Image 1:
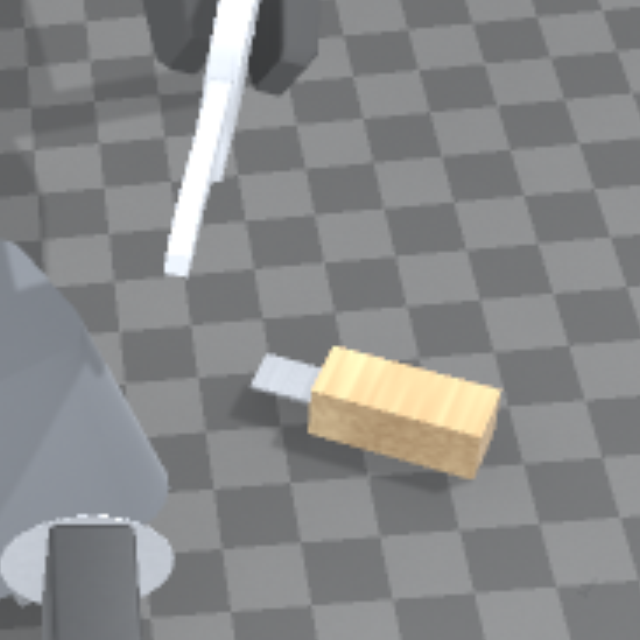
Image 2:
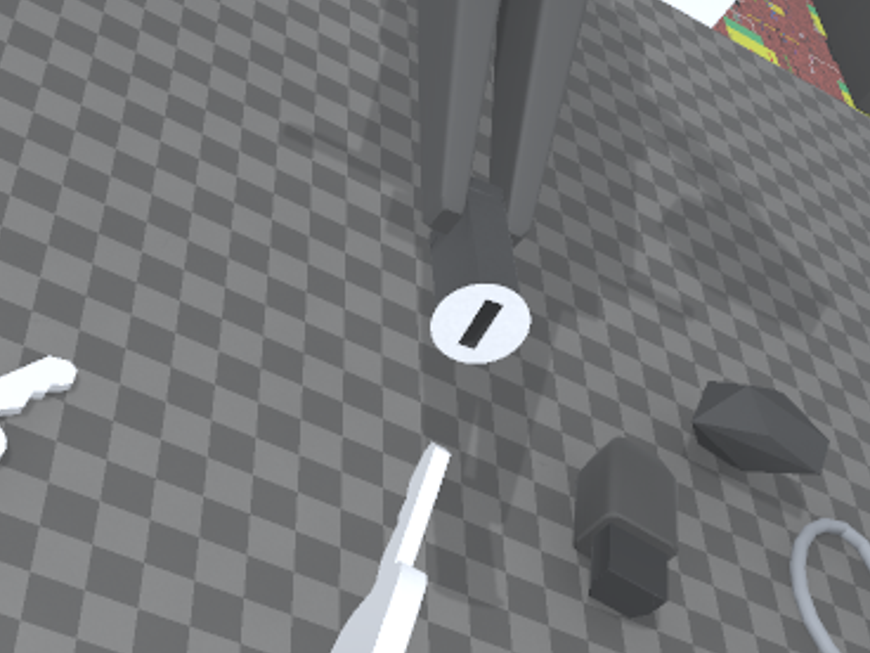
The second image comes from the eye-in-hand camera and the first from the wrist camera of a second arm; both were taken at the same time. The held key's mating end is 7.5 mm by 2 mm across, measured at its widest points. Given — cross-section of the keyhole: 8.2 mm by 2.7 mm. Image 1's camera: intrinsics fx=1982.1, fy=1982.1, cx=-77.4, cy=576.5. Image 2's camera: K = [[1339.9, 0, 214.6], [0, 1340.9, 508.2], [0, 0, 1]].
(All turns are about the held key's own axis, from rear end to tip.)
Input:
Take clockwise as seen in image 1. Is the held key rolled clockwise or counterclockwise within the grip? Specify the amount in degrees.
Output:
Counterclockwise, 19°

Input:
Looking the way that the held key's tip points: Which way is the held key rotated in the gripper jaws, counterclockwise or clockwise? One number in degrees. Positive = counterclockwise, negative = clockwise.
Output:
-19
